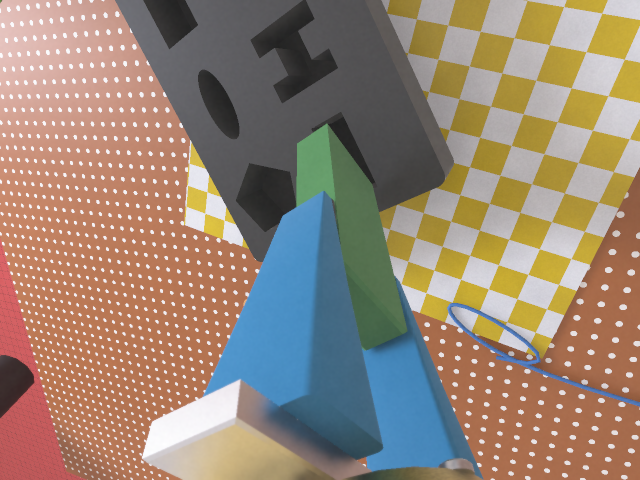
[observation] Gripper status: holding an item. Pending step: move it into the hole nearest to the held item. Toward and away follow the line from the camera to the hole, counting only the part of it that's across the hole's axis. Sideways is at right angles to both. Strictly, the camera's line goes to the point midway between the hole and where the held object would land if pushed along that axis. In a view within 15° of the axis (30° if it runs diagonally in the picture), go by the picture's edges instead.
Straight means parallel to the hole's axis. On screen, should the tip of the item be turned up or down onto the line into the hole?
down
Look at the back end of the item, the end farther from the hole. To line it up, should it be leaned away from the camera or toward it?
Away
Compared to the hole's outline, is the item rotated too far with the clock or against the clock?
against
